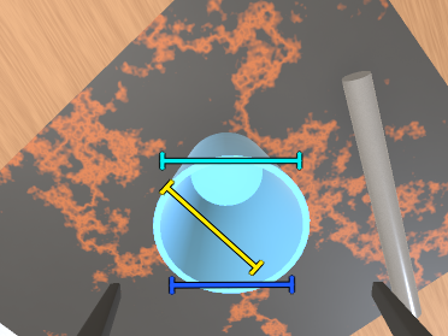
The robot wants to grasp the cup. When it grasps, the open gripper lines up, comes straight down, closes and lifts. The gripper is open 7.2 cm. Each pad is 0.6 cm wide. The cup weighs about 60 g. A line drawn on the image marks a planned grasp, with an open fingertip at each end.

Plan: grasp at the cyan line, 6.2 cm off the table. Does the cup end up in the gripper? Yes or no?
No
